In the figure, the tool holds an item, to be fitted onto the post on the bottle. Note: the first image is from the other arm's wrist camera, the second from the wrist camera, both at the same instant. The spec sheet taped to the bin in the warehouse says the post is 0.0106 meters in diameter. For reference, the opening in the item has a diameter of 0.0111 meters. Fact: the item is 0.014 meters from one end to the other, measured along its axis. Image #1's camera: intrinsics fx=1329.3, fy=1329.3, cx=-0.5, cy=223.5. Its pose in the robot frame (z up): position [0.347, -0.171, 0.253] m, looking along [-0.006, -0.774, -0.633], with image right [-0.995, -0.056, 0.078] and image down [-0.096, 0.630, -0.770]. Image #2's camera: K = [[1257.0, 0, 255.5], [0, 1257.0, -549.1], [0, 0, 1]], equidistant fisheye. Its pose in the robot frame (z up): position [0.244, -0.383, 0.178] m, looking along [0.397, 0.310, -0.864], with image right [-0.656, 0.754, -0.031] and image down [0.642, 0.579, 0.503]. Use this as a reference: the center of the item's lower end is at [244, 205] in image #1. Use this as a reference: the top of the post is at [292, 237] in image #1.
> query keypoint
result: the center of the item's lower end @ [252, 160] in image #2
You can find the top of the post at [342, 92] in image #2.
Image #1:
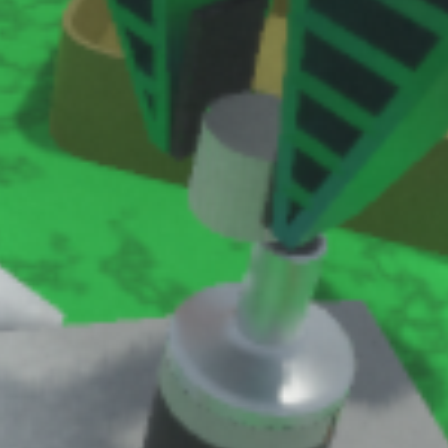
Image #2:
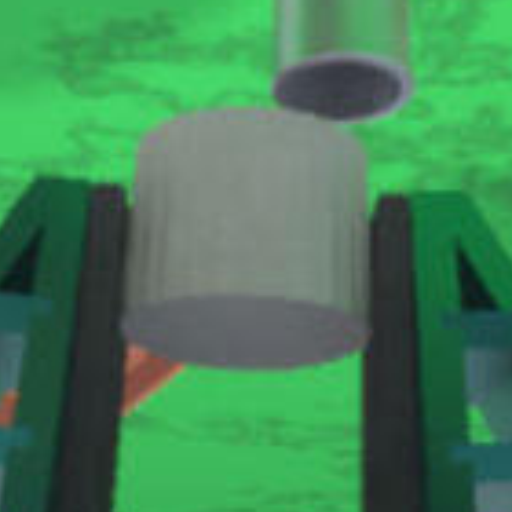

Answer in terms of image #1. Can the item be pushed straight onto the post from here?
No. Shift the item 7.9 mm right. Then slide it straight on.
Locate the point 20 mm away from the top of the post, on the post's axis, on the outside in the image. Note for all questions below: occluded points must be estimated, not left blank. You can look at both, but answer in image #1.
[323, 127]
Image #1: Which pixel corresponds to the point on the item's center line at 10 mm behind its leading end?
[258, 151]
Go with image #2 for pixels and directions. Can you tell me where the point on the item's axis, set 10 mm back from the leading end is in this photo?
[247, 279]
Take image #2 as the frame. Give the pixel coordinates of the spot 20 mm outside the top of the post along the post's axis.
[345, 343]
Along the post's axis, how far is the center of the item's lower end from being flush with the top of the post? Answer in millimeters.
3.5 mm
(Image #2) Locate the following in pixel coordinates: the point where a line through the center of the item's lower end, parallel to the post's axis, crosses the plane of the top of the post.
[253, 120]
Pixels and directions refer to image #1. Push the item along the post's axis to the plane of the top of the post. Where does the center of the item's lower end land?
[239, 224]
